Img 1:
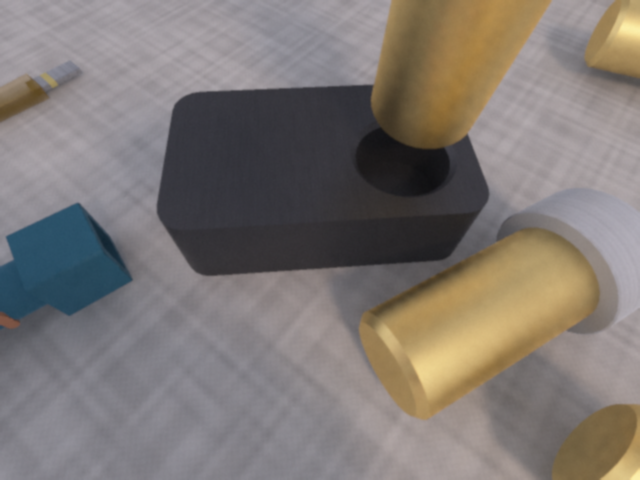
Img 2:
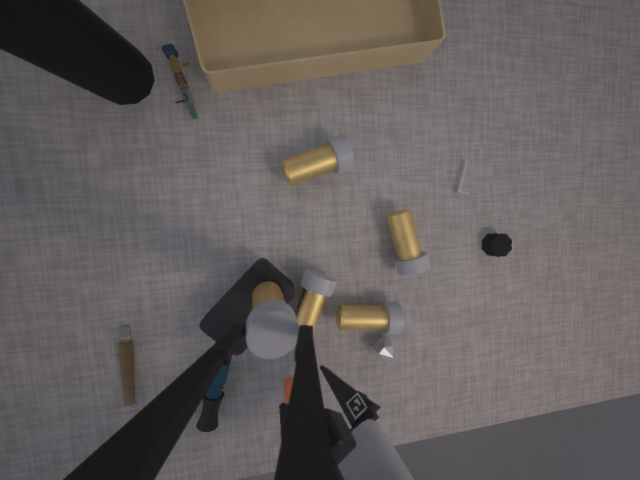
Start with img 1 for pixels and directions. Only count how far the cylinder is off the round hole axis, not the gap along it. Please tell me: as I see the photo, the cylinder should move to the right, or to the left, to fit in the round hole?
To the left
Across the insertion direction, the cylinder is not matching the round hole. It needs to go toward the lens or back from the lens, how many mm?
Toward the lens, 4.3 mm.
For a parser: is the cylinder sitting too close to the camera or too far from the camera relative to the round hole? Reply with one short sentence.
It is too far from the camera.
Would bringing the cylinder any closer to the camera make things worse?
No
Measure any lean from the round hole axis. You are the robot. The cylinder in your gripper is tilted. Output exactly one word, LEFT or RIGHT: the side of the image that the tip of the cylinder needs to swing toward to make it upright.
RIGHT
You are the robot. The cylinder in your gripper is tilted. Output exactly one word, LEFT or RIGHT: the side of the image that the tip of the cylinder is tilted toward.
LEFT
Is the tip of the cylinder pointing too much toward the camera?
No
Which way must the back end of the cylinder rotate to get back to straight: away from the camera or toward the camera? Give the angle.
Away from the camera, 9°
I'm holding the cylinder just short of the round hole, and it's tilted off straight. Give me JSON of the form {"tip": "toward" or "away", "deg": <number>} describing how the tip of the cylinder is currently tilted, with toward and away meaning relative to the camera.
{"tip": "away", "deg": 9}
